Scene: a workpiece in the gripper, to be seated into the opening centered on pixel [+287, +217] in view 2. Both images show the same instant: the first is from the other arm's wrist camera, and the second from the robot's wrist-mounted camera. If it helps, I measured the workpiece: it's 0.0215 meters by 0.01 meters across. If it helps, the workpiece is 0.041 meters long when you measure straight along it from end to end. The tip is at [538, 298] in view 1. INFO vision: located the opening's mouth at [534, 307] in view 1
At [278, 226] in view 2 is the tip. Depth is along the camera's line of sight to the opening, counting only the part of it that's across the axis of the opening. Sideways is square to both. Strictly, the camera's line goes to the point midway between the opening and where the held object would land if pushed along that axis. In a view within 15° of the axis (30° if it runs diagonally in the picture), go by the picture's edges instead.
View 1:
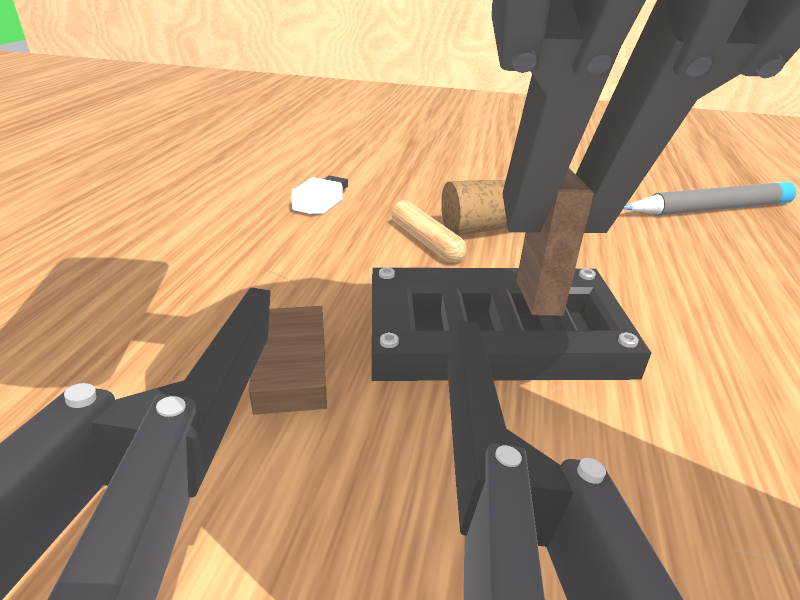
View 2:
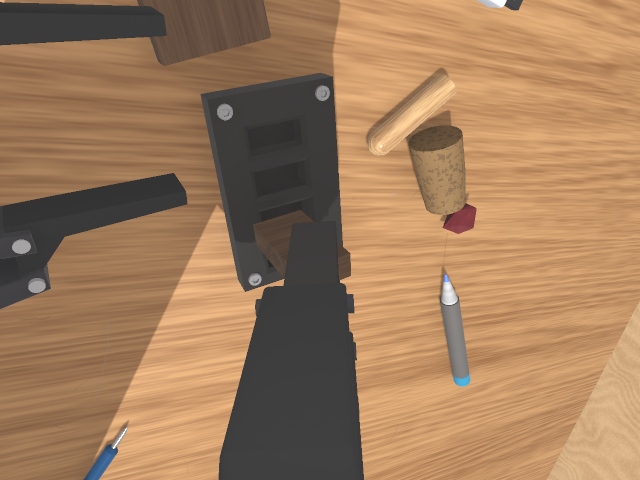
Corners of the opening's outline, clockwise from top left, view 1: [511, 289], [541, 289], [559, 327], [525, 327]
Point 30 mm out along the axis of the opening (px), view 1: [549, 229]
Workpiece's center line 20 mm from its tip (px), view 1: [550, 243]
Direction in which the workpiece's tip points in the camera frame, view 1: [-0.05, 0.86, 0.51]
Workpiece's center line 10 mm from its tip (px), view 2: [288, 237]
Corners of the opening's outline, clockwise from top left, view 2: [261, 213], [309, 200], [311, 222], [264, 235]
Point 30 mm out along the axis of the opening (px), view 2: [315, 248]
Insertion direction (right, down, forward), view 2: [-0.42, -0.42, 0.80]
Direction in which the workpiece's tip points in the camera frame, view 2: [-0.47, -0.43, 0.77]
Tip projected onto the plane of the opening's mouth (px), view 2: [271, 218]
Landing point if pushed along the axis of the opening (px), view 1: [534, 320]

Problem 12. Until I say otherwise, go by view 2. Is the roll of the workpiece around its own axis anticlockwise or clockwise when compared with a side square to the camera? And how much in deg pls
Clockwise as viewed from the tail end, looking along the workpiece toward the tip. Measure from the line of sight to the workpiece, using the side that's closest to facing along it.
32 deg clockwise

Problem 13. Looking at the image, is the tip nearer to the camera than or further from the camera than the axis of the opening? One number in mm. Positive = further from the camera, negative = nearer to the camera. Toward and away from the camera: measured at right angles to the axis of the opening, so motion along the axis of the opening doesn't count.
-5

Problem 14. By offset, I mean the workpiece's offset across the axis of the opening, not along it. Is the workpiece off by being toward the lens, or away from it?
Toward the lens, 5 mm.

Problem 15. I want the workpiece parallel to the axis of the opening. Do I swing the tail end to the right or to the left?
Left

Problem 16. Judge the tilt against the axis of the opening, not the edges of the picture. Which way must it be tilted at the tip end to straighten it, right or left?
right

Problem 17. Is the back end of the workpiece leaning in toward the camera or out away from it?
away

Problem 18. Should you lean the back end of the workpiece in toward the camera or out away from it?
toward

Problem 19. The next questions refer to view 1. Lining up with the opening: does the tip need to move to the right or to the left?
Left

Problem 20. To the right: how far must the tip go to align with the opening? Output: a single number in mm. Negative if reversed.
-1
